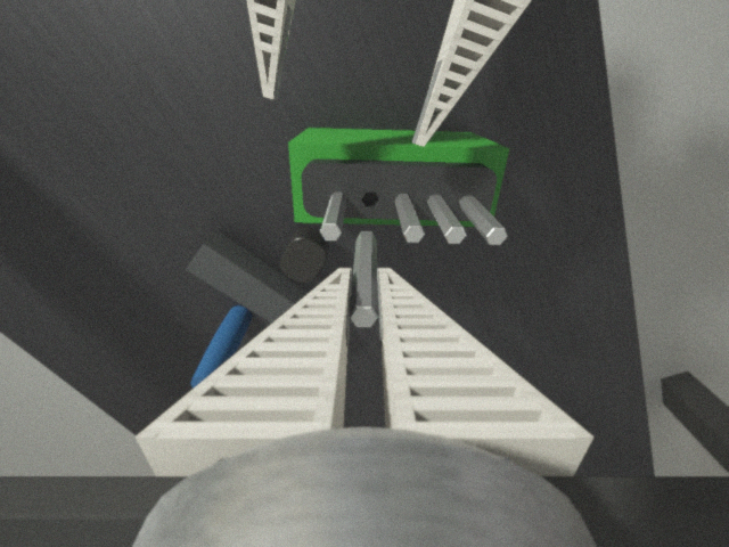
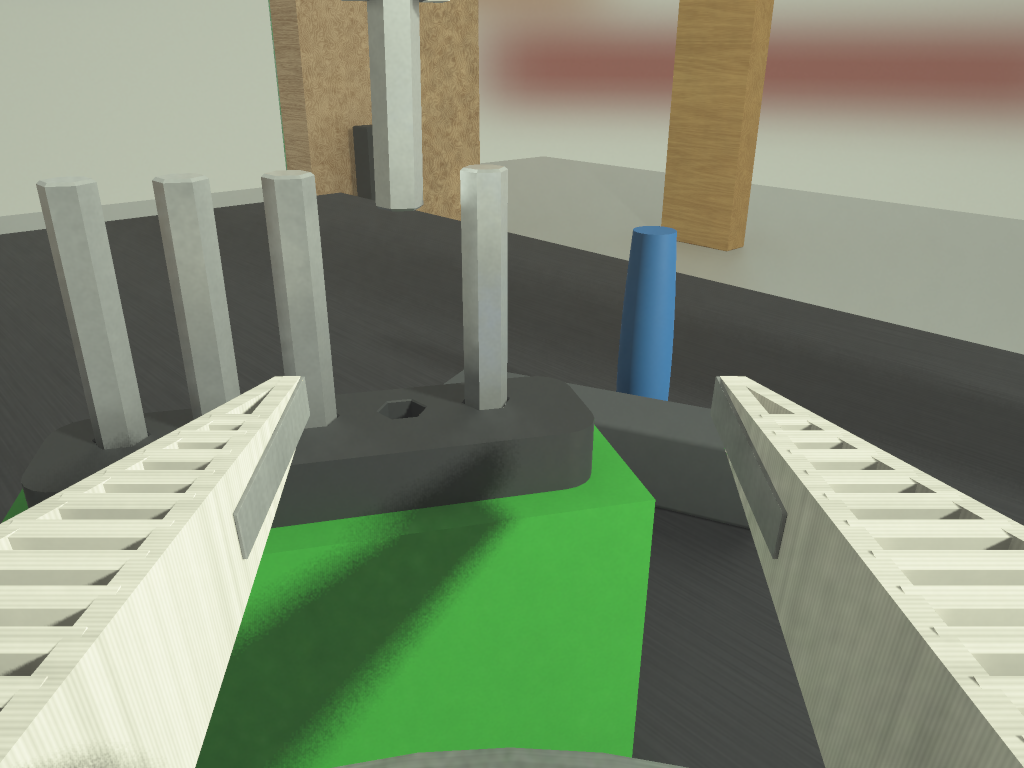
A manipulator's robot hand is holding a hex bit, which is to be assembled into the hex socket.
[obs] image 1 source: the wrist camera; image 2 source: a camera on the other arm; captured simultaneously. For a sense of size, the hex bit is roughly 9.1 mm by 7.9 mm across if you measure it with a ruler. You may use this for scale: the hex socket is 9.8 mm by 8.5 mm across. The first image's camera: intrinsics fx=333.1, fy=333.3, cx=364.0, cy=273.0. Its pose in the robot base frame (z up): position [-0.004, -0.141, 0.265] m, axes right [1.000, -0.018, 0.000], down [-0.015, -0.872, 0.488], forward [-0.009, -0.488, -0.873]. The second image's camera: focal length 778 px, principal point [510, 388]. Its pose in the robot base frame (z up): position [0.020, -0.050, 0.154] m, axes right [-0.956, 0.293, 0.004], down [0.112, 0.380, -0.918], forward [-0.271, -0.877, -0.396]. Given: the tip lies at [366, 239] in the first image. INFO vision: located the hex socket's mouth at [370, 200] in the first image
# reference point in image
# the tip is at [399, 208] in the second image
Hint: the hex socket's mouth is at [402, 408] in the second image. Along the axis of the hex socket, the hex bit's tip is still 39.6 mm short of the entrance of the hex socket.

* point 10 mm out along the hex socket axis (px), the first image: [371, 206]
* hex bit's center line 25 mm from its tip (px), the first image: [365, 265]
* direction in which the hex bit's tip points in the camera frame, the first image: [0.02, -0.49, 0.87]
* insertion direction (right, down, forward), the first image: [0.00, -0.49, 0.87]
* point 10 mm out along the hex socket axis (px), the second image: [399, 363]
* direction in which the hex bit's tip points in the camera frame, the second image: [-0.02, 0.92, 0.39]
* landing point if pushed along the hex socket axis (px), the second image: [409, 396]
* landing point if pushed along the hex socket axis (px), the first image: [366, 210]
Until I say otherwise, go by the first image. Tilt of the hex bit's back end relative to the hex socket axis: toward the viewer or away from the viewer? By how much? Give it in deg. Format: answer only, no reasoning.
0°
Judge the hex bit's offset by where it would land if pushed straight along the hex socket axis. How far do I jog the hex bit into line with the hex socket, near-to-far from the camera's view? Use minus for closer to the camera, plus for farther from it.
-6 mm
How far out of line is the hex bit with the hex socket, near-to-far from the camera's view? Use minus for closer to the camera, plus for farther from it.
+6 mm
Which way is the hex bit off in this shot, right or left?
It's off to the left.
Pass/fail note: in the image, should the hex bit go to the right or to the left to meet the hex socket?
To the right
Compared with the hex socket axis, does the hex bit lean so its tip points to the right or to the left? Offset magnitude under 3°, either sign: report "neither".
neither
